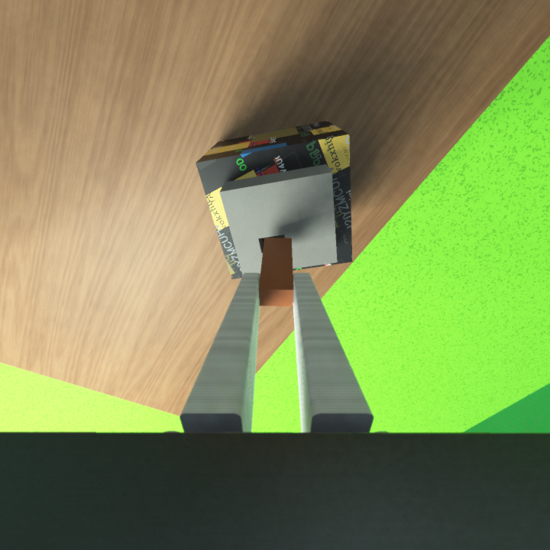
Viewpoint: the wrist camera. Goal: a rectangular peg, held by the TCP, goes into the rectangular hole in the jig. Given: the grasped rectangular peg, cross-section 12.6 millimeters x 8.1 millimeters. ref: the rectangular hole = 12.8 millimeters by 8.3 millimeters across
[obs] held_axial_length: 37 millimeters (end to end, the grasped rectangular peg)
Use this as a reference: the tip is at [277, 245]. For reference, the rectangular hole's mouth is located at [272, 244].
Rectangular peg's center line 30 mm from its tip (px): [276, 285]
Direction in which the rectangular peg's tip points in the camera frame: [0.03, -0.60, 0.80]
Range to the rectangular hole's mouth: 14.1 cm
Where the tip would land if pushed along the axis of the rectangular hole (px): [277, 239]
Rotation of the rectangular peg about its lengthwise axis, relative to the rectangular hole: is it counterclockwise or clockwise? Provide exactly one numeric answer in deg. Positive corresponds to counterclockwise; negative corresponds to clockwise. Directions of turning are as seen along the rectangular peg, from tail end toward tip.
-10
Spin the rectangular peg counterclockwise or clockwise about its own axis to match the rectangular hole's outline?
Counterclockwise
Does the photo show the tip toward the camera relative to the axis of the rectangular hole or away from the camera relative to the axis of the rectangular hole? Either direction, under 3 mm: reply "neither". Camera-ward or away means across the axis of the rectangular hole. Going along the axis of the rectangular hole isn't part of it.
neither
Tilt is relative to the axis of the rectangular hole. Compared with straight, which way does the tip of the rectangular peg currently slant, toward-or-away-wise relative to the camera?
Toward the camera
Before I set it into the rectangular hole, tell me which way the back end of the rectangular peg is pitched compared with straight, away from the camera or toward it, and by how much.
Away from the camera by 4°
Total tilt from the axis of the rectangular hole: 4°
